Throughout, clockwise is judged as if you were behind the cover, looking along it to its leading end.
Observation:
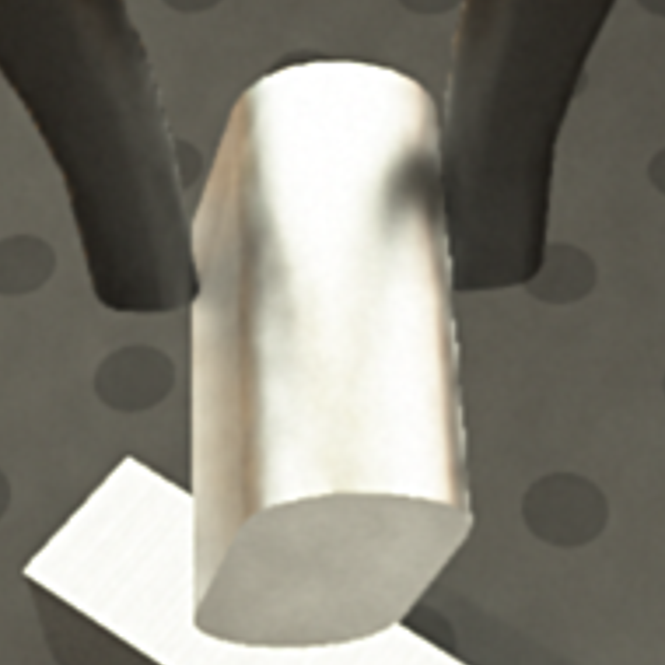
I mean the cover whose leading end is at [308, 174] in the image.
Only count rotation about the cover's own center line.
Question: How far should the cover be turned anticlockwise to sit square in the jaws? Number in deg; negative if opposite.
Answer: 15
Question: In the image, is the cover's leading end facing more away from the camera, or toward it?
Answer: away
